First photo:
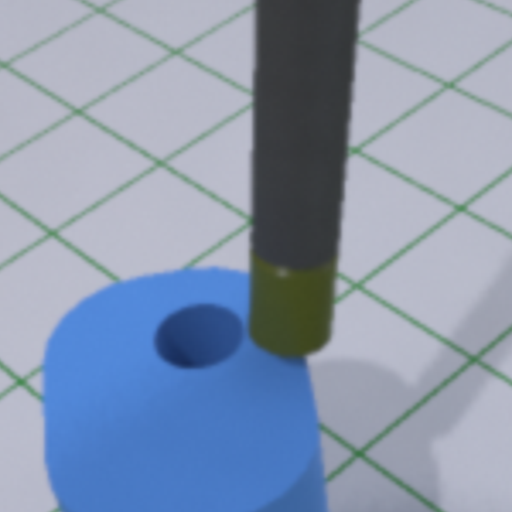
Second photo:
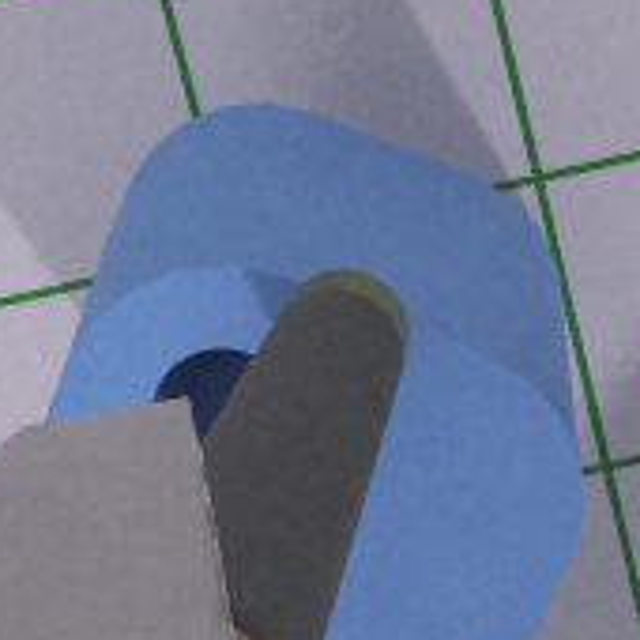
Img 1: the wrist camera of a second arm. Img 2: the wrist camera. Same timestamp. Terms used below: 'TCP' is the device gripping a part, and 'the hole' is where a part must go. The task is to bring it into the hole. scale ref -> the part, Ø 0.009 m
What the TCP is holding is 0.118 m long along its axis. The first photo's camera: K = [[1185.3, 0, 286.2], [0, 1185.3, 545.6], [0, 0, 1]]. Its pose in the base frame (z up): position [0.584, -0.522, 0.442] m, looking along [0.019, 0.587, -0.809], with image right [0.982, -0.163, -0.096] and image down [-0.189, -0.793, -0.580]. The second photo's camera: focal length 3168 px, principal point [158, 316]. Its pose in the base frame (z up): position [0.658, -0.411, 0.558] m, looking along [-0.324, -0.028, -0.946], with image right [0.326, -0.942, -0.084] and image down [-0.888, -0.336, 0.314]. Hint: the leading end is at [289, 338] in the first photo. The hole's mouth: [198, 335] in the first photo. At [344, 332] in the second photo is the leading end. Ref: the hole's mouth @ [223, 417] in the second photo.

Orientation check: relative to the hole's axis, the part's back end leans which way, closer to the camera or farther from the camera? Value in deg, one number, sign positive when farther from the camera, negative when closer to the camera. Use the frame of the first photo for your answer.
+6

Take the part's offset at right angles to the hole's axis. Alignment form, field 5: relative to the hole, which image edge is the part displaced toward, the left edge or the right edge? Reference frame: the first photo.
Right edge

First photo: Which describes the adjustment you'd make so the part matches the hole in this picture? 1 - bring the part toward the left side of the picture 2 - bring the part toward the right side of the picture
1

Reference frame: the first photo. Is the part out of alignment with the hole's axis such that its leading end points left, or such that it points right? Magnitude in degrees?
Left, 9°

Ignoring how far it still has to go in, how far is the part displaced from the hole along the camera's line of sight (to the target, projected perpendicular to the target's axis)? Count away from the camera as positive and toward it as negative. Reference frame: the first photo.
-5 mm

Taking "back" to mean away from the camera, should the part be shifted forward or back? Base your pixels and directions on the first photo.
back
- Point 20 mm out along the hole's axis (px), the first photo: [167, 188]
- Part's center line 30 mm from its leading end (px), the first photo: [304, 66]
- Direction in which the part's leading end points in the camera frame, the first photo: [-0.04, 0.67, 0.74]
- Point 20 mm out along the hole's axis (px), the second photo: [203, 524]
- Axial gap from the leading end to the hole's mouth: 0.2 cm
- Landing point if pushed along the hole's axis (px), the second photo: [345, 321]
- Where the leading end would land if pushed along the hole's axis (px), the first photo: [291, 354]
